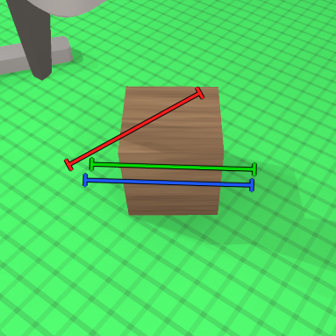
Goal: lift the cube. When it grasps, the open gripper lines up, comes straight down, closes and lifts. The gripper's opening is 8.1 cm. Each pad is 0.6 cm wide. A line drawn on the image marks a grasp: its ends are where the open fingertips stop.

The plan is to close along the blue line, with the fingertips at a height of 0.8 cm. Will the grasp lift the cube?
Yes
